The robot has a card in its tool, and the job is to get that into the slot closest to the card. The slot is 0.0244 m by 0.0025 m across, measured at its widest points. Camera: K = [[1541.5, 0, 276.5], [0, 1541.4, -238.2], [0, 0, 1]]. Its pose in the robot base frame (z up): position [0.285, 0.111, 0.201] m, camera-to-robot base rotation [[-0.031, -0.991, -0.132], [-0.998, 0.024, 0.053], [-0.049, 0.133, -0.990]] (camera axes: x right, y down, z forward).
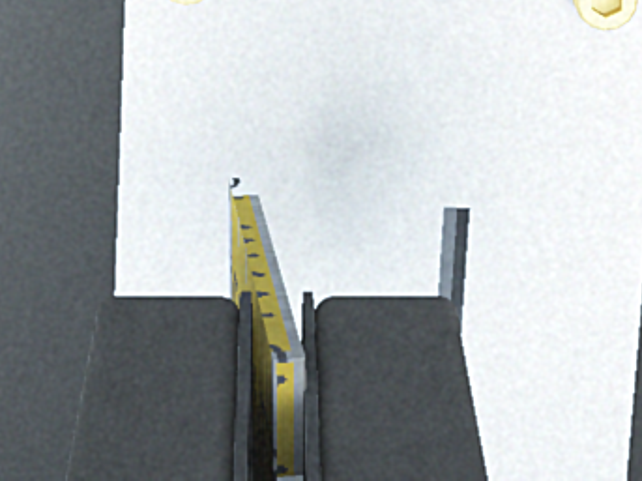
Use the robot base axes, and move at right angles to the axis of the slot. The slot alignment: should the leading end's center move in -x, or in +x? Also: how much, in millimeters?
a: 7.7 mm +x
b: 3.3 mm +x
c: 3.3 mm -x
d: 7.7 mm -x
d
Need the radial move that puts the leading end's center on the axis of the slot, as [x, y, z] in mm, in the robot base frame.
[-7.7, -18.1, 0.0]
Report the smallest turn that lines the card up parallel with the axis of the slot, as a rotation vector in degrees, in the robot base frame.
[-10, -2, 0]
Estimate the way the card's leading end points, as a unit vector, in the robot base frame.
[-0.03, 0.17, -0.99]
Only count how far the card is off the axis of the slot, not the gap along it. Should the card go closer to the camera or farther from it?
Farther
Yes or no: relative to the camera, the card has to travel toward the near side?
No
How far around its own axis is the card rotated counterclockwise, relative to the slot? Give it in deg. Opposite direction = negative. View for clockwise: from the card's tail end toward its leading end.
3.0
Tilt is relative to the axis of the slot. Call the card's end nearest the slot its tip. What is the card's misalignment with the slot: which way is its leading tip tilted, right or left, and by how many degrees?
Left, 9.8 degrees
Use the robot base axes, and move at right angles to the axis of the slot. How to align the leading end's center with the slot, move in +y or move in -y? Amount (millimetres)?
18.1 mm -y
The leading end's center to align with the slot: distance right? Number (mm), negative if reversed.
18.3
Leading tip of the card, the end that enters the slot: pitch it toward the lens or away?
Toward the lens
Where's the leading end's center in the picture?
(241, 312)
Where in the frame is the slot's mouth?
(448, 332)
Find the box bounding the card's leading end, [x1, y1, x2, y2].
[228, 175, 255, 447]
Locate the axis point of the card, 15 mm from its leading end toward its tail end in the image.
(261, 402)
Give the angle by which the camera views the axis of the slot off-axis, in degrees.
28.1
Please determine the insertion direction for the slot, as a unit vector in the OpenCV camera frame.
[0.05, -0.13, 0.99]
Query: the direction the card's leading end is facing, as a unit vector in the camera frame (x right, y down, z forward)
[-0.12, -0.10, 0.99]
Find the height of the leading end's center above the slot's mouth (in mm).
10.9
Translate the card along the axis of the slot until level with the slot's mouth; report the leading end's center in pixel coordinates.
(250, 255)
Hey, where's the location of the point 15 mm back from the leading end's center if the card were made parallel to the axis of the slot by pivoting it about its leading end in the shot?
(227, 409)
